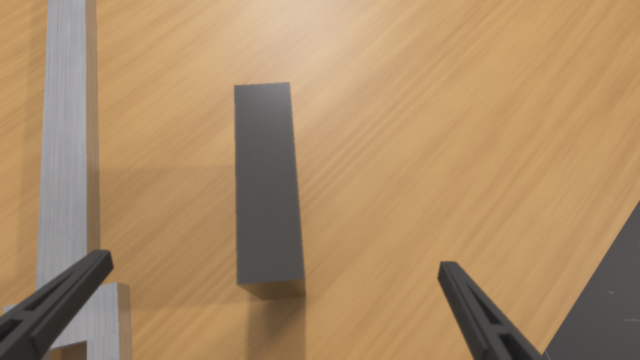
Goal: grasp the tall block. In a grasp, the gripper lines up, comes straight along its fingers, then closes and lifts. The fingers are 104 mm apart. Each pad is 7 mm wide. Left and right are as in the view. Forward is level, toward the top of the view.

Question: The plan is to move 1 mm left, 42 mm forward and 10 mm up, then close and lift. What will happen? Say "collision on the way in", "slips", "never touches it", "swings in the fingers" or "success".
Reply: success

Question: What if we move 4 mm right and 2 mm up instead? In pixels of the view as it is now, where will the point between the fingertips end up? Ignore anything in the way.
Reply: (290, 263)

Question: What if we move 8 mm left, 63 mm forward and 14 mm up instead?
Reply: (258, 72)

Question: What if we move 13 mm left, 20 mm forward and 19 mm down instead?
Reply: (249, 219)

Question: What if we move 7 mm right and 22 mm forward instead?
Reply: (298, 200)
